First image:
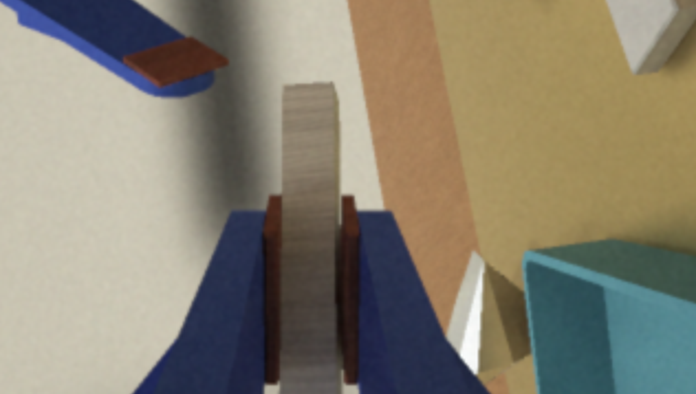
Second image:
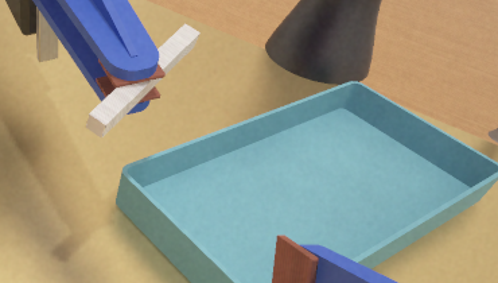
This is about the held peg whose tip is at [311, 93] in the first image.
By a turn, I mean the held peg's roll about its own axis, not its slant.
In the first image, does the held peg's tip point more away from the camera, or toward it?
Away
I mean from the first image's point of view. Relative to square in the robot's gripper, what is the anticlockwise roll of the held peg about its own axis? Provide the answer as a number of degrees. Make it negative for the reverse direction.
8
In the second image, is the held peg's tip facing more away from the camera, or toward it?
Toward
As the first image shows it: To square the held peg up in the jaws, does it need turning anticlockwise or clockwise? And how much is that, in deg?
Clockwise, 8 degrees
